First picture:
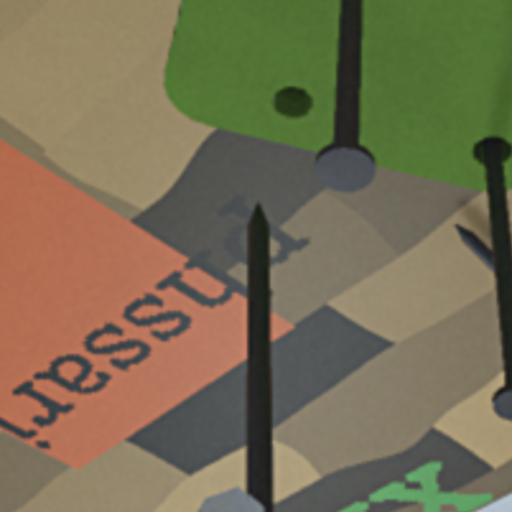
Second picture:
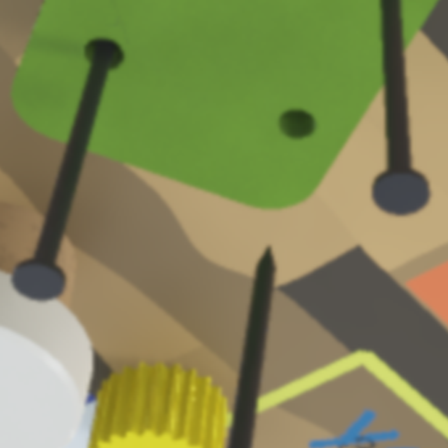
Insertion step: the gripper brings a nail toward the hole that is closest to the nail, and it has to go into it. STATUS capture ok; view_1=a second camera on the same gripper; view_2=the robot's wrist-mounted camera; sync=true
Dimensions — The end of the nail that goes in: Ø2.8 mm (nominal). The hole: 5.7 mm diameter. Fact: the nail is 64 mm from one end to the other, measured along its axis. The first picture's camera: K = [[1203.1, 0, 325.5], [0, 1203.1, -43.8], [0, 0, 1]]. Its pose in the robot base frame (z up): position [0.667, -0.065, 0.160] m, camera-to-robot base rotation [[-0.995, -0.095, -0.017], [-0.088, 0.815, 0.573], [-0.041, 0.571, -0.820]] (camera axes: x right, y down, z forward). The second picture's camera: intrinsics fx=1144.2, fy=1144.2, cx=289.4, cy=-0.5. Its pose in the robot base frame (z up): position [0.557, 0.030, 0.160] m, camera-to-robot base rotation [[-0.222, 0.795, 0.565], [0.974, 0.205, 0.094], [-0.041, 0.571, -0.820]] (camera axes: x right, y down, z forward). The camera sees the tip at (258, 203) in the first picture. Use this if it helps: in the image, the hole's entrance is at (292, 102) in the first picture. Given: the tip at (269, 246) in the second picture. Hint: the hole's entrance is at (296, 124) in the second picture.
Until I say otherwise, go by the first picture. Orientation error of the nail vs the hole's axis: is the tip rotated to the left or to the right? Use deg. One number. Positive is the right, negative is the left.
-5
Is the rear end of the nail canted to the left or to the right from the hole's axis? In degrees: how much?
5° right
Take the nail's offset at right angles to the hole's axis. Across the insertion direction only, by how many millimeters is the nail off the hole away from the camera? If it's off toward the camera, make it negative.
-2.2 mm
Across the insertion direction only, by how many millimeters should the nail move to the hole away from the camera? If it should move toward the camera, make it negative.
+2.2 mm
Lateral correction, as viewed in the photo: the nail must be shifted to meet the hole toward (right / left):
Right
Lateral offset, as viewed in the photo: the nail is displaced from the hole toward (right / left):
Left
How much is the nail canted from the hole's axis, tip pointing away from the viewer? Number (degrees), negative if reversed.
4
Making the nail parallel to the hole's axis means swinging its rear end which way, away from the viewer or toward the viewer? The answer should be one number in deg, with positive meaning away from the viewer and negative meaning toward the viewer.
4
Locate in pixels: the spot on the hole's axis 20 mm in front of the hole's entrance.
(282, 207)
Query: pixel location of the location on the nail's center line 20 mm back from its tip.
(258, 327)
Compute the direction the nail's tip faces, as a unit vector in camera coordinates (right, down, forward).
[-0.05, -0.52, 0.85]
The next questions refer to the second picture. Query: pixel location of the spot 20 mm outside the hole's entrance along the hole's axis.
(291, 223)
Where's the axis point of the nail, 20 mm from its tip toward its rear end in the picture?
(252, 360)
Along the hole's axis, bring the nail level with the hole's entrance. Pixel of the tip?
(277, 137)
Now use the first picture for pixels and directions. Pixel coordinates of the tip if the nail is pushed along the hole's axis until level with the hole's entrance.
(271, 88)
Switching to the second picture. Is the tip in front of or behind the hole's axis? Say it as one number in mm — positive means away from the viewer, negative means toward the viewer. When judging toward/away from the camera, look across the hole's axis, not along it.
2.7
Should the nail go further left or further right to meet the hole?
right
